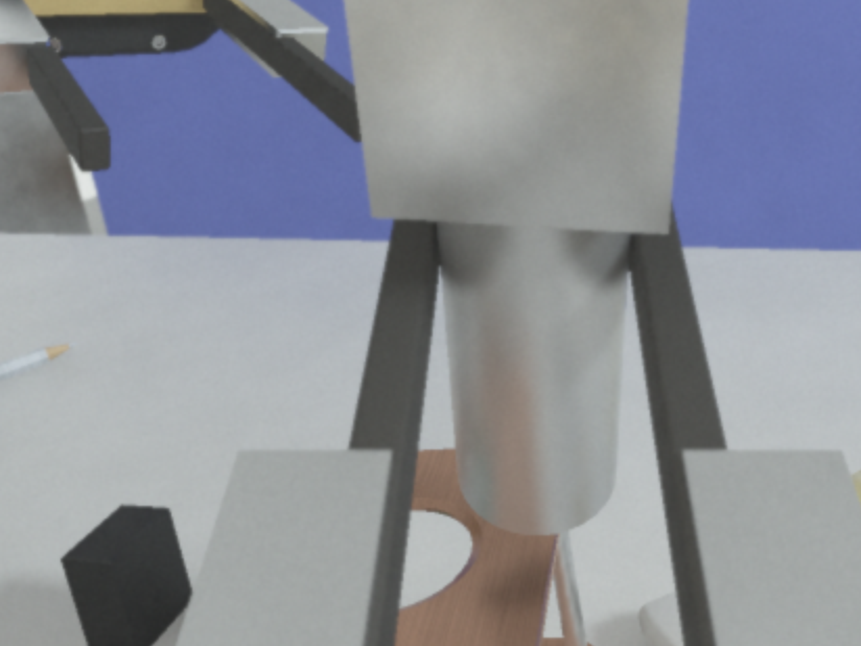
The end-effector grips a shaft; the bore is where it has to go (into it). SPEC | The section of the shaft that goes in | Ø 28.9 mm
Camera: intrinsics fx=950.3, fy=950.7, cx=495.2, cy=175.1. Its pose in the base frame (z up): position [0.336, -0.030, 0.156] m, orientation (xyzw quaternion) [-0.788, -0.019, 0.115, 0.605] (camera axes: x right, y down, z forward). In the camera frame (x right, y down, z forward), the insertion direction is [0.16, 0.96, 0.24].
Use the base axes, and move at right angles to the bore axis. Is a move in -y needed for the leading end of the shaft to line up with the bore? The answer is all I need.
Yes
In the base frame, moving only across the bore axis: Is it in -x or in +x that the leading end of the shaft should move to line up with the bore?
-x
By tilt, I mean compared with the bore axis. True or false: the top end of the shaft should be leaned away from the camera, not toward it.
True
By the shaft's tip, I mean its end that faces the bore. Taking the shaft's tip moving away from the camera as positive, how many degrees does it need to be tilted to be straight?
-20°
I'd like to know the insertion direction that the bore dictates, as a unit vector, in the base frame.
[0.00, 0.00, -1.00]
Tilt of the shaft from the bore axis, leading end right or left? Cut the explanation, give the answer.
Left
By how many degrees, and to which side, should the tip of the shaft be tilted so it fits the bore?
4° to the right
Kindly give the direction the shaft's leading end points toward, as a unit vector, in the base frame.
[-0.17, 0.30, -0.94]
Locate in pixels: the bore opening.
(391, 551)
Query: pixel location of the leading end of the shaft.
(536, 466)
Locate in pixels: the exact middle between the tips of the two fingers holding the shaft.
(533, 206)
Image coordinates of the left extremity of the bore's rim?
(311, 570)
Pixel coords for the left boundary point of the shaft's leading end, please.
(458, 480)
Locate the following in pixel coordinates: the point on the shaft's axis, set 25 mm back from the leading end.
(535, 366)
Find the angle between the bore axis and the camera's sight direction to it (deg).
56
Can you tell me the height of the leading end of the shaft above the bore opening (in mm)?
11.3
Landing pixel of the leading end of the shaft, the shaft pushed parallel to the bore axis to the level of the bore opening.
(545, 521)
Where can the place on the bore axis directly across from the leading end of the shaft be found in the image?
(379, 497)
